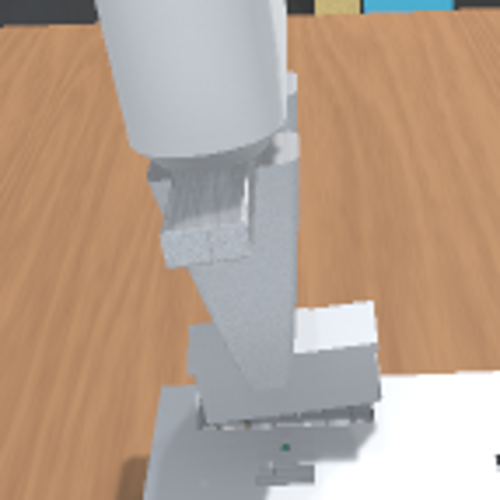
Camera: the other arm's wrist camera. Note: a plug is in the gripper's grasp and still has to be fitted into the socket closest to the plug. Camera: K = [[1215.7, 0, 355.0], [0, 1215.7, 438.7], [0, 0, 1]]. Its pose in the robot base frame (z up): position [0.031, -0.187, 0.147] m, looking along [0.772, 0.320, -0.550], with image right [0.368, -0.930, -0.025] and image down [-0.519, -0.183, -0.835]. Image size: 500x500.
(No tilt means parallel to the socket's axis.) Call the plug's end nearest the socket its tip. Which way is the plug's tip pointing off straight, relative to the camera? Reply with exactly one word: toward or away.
away
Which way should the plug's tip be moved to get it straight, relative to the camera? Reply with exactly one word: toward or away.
toward
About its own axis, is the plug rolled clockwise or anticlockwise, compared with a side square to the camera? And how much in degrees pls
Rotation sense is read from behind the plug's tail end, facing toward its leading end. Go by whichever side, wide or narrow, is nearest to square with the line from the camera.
Clockwise, 6.2°
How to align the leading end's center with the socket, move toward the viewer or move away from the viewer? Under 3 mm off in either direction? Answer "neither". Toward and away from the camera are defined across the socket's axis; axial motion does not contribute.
neither
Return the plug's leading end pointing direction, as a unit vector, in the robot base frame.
[0.18, -0.03, -0.98]
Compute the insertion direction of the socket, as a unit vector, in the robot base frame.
[0.00, 0.00, -1.00]
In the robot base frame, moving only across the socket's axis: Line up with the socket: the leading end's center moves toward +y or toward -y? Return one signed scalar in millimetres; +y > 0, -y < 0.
+2.2
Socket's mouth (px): (285, 409)
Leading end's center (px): (293, 393)
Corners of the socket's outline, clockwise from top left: (200, 395), (370, 388), (374, 422), (196, 430)
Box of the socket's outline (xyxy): [196, 388, 374, 430]
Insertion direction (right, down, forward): [0.02, 0.83, 0.55]
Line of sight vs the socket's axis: 58.2°
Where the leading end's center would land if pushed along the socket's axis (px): (294, 410)
